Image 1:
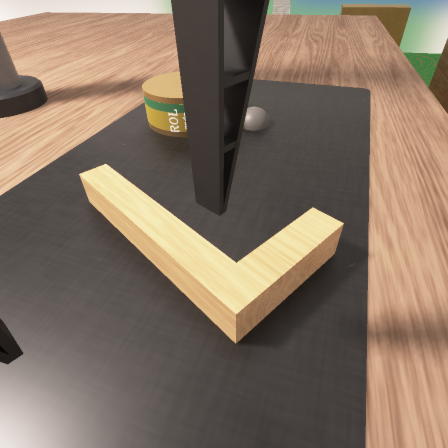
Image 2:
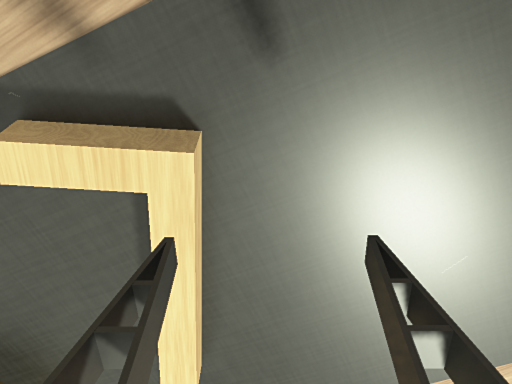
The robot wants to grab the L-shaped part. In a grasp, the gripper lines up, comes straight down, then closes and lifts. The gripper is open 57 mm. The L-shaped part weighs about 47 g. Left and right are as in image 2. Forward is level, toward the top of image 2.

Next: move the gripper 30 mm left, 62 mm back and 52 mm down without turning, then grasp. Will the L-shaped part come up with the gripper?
Yes.

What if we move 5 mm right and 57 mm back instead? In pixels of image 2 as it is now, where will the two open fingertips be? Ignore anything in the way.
(203, 377) and (361, 377)

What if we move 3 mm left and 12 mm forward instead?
(163, 218) and (361, 215)

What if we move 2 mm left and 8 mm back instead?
(173, 270) and (357, 269)

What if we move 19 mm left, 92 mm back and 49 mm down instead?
(170, 340) and (285, 339)
